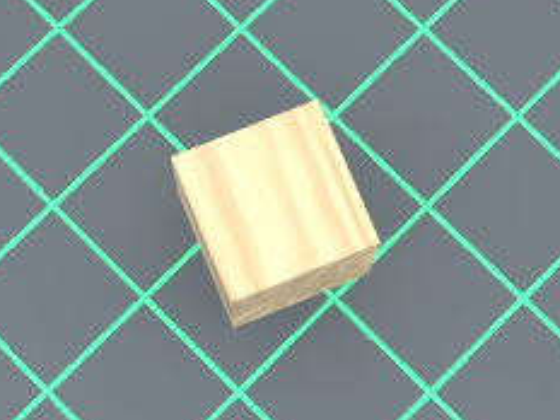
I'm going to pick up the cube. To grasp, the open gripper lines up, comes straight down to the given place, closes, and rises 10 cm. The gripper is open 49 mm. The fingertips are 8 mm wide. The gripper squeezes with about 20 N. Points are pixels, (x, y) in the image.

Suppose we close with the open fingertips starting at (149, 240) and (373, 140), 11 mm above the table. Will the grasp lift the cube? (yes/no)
yes
